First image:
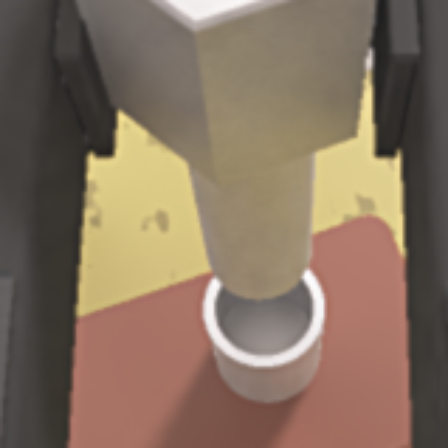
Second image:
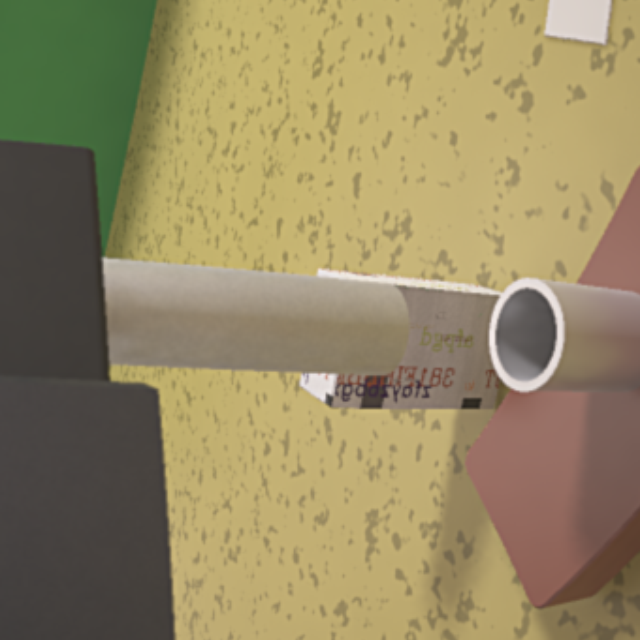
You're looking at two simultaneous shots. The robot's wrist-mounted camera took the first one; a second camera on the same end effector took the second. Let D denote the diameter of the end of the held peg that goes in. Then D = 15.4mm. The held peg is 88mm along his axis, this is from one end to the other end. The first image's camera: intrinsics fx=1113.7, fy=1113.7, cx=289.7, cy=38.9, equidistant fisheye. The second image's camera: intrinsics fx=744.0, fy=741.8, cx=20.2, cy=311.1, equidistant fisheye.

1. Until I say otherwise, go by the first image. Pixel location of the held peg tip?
[258, 249]
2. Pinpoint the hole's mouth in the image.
[264, 308]
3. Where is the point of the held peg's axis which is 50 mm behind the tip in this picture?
[246, 96]
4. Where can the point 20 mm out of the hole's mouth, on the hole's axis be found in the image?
[261, 274]
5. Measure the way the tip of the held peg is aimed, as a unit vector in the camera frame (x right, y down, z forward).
[0.00, 0.49, 0.87]
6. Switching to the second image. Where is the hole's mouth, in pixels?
[524, 334]
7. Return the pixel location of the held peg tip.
[382, 329]
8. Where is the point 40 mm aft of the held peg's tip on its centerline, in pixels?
[155, 314]
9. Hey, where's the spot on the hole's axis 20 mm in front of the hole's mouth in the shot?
[447, 329]
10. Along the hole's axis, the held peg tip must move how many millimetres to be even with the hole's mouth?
34.6 mm
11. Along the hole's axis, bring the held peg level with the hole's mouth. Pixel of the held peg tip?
[526, 338]
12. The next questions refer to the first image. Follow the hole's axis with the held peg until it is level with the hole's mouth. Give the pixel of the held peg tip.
[264, 312]
